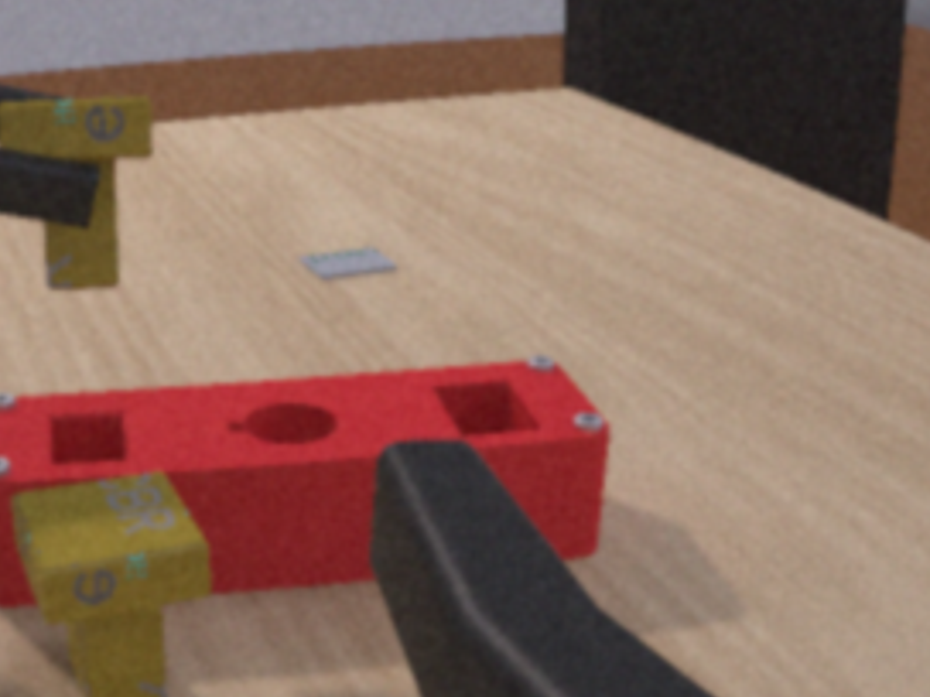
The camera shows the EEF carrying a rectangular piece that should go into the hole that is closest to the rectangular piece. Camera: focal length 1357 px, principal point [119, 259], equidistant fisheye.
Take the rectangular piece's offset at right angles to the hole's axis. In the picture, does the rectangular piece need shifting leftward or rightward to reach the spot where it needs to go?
It needs shifting leftward.
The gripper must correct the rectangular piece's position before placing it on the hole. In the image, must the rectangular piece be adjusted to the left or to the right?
To the left
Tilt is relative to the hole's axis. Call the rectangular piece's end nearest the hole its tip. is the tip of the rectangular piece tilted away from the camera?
no
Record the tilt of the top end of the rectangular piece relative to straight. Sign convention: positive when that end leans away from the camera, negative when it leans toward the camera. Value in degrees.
12°
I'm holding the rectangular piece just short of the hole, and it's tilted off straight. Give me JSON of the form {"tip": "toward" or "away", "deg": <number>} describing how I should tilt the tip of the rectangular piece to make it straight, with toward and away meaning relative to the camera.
{"tip": "away", "deg": 12}
